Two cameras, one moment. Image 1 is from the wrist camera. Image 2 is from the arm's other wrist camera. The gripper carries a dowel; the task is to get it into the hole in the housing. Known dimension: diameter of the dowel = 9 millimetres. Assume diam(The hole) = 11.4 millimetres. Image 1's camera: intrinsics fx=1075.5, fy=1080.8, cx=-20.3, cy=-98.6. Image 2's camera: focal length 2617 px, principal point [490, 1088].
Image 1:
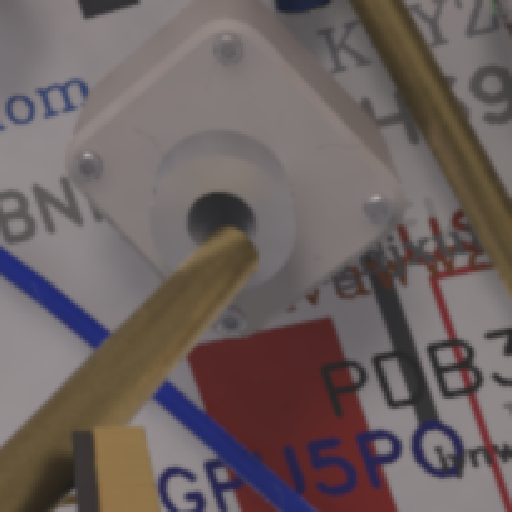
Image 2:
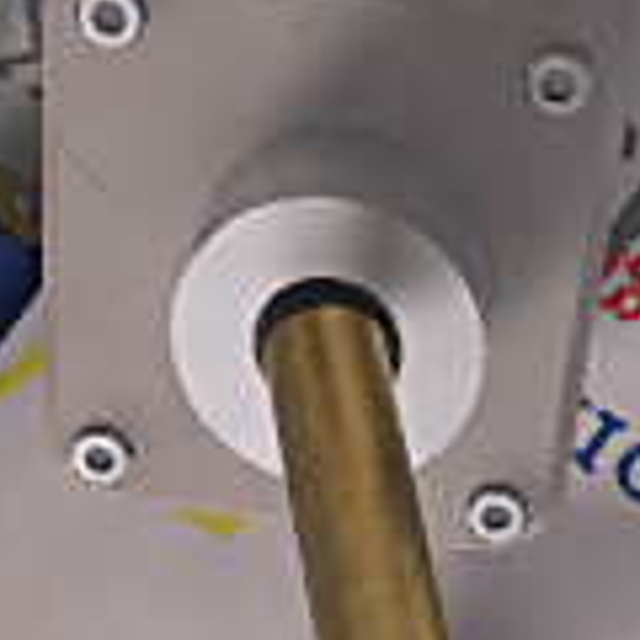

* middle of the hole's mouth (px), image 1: [221, 224]
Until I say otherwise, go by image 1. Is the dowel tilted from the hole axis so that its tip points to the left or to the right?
right
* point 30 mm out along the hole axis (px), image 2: [275, 565]
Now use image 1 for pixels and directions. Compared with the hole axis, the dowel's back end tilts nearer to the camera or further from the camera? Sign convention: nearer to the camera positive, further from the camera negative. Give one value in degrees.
-1
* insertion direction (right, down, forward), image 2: [0.07, -0.69, 0.72]
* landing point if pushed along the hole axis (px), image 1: [233, 237]
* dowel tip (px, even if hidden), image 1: [233, 252]
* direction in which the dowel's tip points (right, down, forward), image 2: [-0.18, -0.85, 0.49]
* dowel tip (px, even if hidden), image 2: [322, 348]
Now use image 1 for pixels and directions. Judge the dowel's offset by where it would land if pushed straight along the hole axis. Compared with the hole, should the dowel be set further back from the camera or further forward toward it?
Further forward
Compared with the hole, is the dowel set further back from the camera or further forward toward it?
Further back
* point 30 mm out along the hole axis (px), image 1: [219, 319]
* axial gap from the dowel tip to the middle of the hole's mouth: 5.4 mm
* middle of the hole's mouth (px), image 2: [327, 348]
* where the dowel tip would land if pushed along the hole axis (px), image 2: [331, 313]
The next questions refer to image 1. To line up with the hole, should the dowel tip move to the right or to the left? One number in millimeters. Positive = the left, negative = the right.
1.9
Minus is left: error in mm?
1.9 mm
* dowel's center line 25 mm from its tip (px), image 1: [167, 325]
